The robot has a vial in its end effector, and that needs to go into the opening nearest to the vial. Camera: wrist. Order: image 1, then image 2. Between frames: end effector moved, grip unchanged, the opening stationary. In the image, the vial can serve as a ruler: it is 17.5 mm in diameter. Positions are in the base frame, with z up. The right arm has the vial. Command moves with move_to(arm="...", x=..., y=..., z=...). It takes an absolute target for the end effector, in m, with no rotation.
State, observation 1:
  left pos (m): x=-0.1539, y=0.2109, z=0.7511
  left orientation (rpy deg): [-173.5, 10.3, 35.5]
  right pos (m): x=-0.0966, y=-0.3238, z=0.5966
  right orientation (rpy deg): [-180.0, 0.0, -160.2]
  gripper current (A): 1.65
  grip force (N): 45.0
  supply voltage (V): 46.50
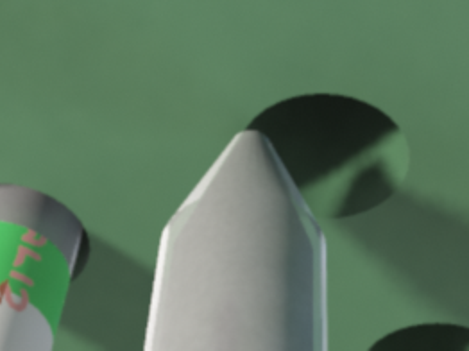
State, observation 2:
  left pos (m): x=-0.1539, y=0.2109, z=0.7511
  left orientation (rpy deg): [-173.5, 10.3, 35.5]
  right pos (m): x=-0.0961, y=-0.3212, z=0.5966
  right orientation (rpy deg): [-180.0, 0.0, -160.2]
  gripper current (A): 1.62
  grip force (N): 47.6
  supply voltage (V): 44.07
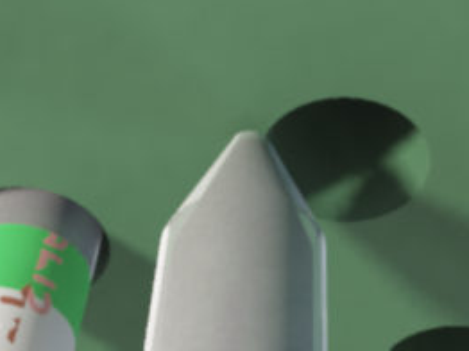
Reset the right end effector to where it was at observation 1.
move_to(arm="right", x=-0.0966, y=-0.3238, z=0.5966)
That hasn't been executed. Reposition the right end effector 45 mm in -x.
move_to(arm="right", x=-0.1411, y=-0.3212, z=0.5966)
